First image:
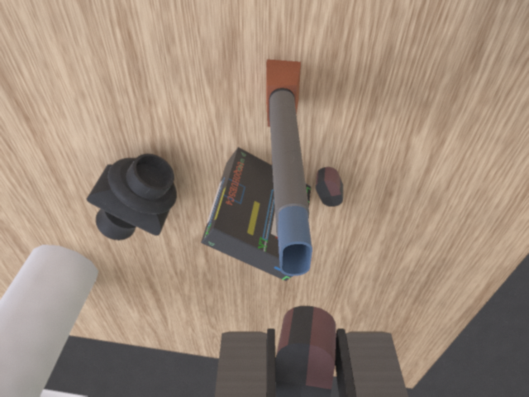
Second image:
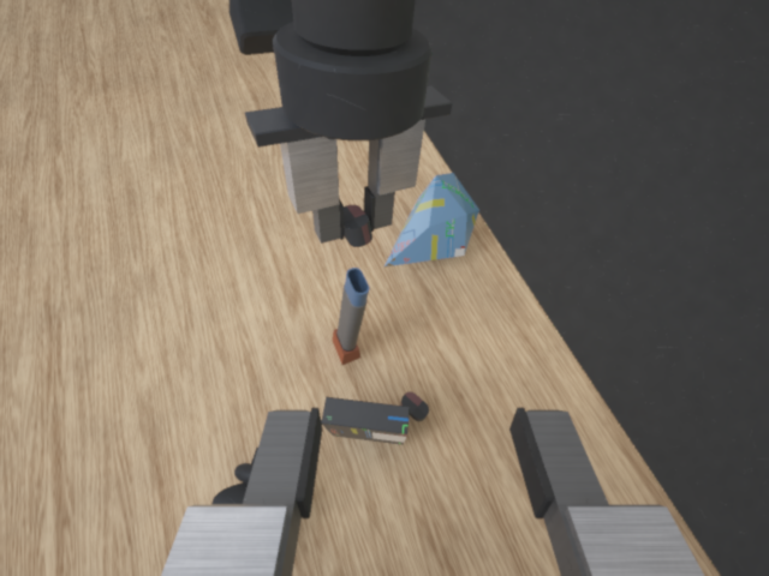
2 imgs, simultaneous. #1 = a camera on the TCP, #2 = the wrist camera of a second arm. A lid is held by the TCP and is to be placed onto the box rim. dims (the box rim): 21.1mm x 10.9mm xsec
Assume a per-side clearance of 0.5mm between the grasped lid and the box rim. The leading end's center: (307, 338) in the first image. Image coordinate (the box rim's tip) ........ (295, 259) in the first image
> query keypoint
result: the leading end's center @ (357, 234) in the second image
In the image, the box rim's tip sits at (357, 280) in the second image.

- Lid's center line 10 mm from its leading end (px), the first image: (304, 368)
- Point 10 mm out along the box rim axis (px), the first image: (298, 284)
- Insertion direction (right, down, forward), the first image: [-0.04, -0.74, 0.68]
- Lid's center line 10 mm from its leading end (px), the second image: (353, 220)
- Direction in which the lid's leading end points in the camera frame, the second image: [0.16, 0.69, 0.71]
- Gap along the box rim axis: 34 mm
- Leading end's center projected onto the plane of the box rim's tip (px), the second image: (351, 267)
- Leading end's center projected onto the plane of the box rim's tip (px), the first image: (297, 240)
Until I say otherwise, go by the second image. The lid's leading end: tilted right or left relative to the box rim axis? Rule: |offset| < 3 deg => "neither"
Right
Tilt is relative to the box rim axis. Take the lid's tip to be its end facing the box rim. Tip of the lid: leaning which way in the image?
Right
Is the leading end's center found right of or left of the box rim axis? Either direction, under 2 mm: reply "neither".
Left
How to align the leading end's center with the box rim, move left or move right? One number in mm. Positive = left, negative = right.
-5
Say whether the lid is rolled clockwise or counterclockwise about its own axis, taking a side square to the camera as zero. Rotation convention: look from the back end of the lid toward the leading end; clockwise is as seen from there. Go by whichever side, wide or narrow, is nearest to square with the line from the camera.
Counterclockwise
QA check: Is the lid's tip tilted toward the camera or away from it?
The tip is tilted 11° toward the camera.
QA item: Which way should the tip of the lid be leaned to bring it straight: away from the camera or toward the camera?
The tip should be leaned 11° away from the camera.
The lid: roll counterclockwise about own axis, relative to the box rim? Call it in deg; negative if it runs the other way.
0
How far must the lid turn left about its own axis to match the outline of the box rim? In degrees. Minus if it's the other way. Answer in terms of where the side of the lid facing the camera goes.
0
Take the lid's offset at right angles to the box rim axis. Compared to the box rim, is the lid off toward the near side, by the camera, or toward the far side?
Toward the far side, 10 mm.
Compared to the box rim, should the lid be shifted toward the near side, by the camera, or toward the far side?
Toward the near side, 10 mm.
